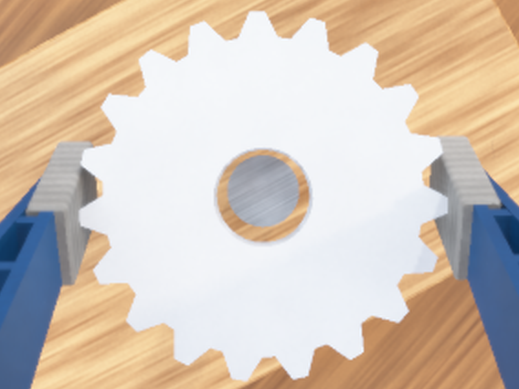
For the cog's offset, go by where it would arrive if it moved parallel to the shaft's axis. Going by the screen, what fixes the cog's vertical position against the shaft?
Bring it higher

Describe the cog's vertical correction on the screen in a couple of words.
Move it up
